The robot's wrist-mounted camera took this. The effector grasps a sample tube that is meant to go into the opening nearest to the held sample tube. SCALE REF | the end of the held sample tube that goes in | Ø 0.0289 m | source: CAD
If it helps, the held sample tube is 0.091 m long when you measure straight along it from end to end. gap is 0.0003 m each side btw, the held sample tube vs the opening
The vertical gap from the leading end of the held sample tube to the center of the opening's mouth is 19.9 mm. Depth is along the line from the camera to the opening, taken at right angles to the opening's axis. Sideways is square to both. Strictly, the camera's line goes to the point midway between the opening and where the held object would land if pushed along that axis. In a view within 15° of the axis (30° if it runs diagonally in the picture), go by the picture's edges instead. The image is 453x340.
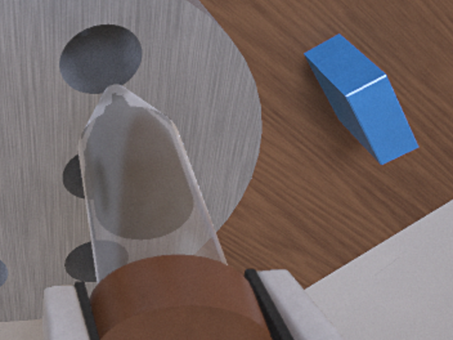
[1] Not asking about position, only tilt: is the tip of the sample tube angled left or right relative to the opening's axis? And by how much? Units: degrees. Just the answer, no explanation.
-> 6° right
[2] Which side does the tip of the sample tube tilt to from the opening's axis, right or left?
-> right
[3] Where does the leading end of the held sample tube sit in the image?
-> [115, 93]
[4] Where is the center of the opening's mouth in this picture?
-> [100, 60]
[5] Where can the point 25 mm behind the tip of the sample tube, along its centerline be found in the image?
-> [127, 143]
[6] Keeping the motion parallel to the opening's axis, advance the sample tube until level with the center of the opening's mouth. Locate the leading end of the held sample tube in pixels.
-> [100, 60]
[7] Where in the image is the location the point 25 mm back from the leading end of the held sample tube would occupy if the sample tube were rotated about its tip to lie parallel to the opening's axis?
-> [137, 143]
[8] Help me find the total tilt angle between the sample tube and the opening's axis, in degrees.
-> 7
